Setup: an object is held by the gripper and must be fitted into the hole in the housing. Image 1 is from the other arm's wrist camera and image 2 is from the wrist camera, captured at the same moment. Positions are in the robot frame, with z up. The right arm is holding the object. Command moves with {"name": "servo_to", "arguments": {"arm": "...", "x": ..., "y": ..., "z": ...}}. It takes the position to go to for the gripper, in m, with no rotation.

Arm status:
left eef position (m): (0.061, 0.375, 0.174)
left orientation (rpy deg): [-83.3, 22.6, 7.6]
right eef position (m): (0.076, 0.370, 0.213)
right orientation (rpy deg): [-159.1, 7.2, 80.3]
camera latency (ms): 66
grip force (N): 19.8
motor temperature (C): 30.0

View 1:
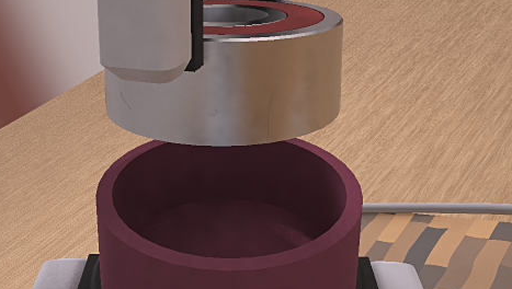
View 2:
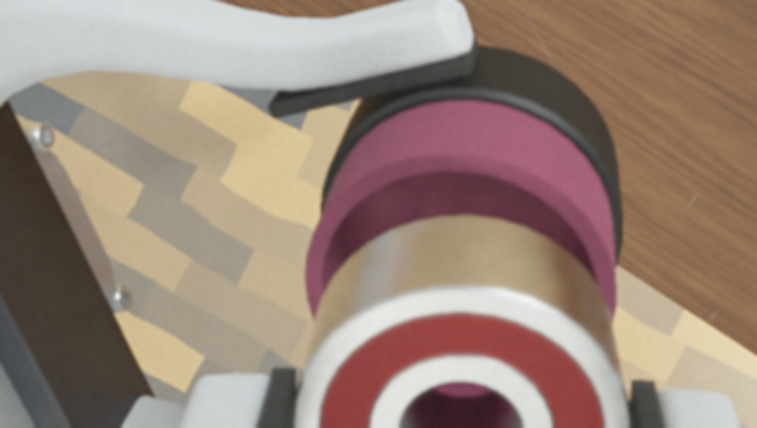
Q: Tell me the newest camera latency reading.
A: 66 ms
